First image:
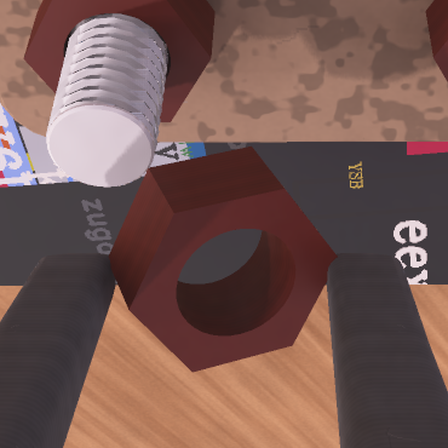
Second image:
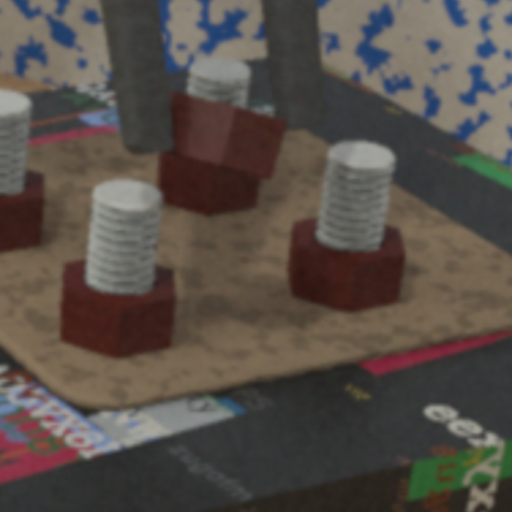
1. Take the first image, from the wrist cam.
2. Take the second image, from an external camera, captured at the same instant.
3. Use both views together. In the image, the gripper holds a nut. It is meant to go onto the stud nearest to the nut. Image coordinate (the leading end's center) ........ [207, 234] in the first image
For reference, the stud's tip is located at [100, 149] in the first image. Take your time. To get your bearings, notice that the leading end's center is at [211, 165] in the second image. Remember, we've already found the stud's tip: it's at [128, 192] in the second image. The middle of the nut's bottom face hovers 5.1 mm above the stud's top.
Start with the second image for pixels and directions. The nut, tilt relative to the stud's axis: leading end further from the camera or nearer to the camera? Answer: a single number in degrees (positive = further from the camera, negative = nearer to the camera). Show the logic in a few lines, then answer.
If it were straight, the nut would be seen about 68° from end-on
It's seen about 91° from end-on
Its tail end leans 91 - 68 = 23° further from the camera, so its leading end points nearer to the camera
Final answer: -23

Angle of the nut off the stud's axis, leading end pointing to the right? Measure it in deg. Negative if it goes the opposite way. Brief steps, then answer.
Leading end at [211, 165]
10 mm back along its center line: [230, 95]
If it were straight, that would be at [218, 98]
The difference has a component of 11.7 px to the right
At about 7.27 px/mm, that's 11.7 / 7.27 = 1.6 mm
Its tail end leans asin(1.6 / 10) = 9° that way, so its leading end points to the left
Final answer: -9

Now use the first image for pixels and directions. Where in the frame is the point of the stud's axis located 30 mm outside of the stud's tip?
[48, 430]

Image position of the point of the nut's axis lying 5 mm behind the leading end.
[224, 262]

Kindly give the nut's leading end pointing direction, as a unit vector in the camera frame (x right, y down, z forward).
[-0.35, -0.49, 0.80]

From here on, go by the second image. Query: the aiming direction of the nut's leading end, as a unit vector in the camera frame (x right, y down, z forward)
[-0.25, 0.96, 0.14]

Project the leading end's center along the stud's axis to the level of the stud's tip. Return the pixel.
[207, 198]

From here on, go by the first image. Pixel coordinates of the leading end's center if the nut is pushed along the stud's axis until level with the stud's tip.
[210, 195]

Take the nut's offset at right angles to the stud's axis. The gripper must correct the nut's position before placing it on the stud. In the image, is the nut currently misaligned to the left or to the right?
To the right

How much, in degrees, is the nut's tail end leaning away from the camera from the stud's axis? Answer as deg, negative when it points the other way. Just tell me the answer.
-17

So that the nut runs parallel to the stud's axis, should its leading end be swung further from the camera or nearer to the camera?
Nearer
